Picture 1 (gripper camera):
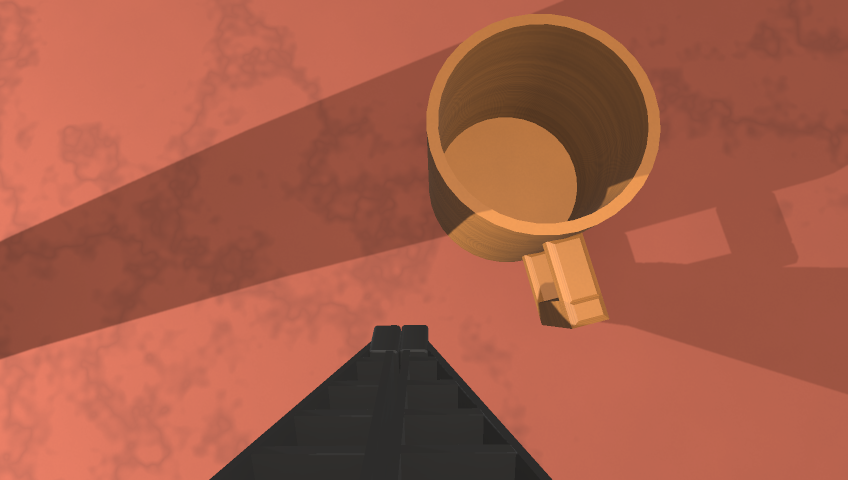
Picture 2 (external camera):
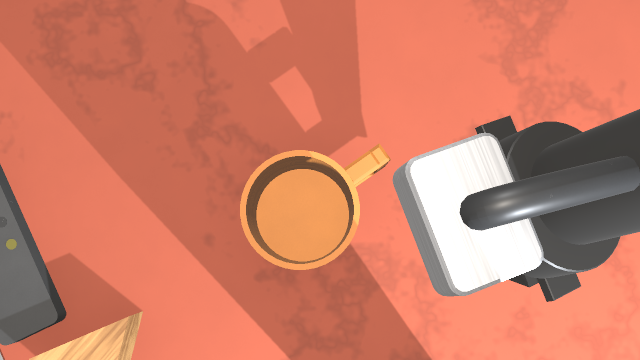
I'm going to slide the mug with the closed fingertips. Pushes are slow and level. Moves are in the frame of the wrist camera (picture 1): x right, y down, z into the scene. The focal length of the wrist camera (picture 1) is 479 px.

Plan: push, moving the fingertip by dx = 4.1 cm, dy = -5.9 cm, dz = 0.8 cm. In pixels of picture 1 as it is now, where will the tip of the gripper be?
(529, 166)

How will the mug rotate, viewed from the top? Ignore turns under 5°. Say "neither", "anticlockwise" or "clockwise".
neither

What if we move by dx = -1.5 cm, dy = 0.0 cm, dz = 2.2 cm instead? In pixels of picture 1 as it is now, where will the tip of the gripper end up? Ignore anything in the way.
(362, 338)

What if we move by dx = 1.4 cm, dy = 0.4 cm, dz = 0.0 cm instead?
(449, 365)
